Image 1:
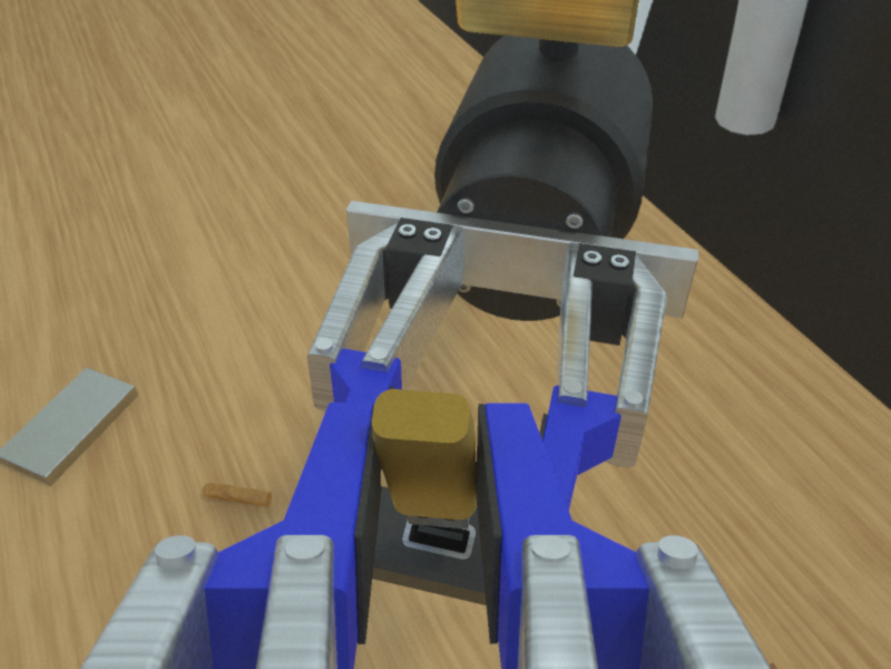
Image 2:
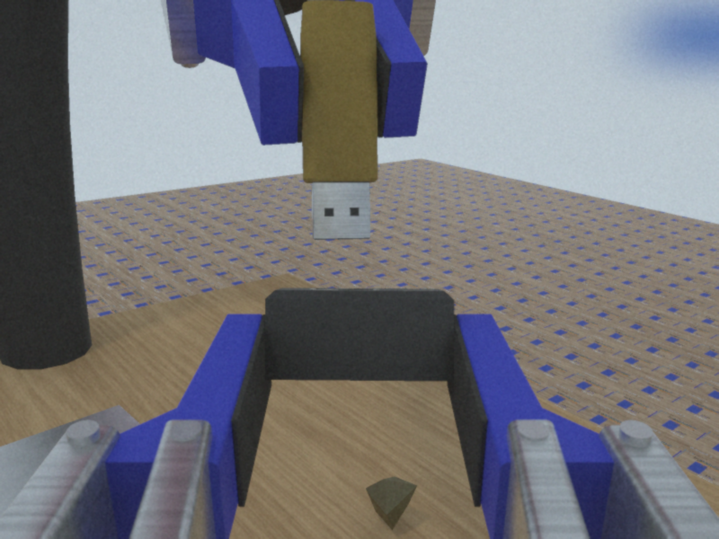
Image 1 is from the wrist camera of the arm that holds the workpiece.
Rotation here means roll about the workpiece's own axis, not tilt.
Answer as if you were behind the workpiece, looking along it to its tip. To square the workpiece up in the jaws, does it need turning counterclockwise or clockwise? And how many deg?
6 degrees counterclockwise
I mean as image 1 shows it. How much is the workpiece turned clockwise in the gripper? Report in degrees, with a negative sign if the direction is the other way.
6
